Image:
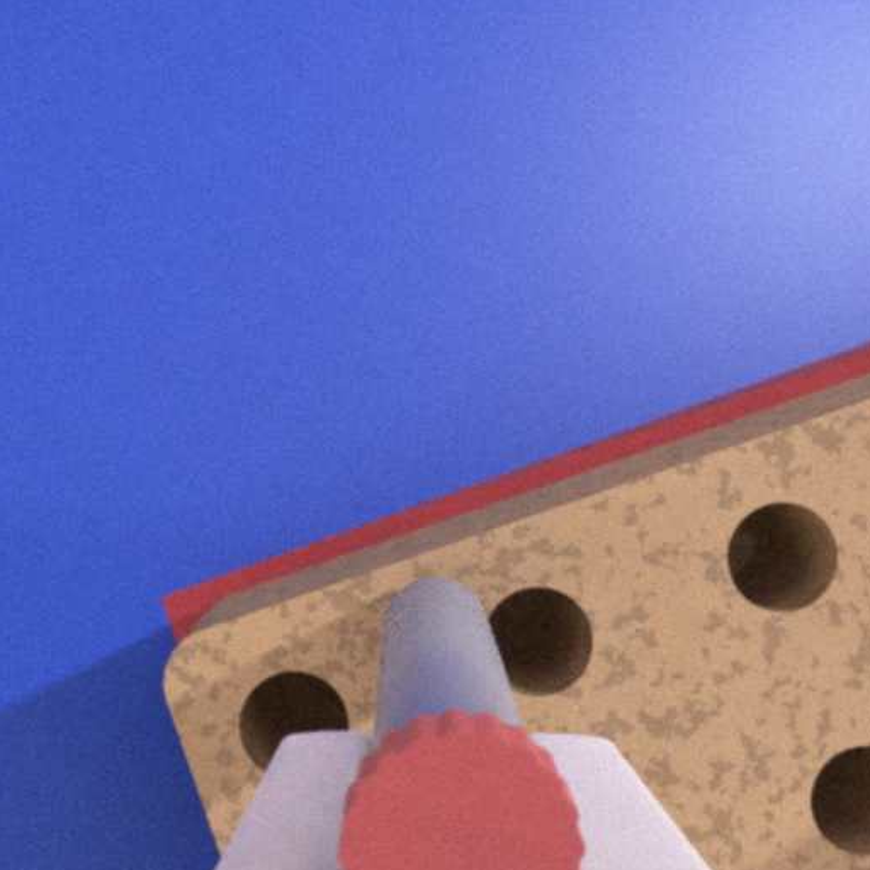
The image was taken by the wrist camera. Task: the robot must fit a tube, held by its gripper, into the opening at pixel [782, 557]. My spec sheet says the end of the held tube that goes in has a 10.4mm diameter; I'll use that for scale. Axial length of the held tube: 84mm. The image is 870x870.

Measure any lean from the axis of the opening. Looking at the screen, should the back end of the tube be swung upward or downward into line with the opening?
upward

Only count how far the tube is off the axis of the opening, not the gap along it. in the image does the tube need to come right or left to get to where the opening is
right

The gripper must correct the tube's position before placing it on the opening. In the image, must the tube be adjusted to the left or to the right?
To the right

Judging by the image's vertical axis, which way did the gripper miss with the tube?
Down

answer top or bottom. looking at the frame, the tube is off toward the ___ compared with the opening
bottom
